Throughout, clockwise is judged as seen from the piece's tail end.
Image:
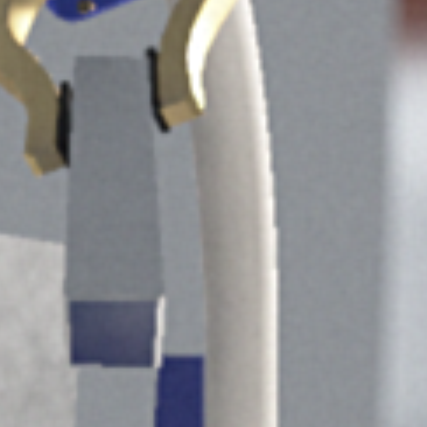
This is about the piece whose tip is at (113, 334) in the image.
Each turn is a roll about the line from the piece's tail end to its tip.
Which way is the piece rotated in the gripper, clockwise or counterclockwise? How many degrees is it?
24.8 degrees counterclockwise
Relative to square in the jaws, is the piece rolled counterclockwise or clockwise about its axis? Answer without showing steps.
counterclockwise
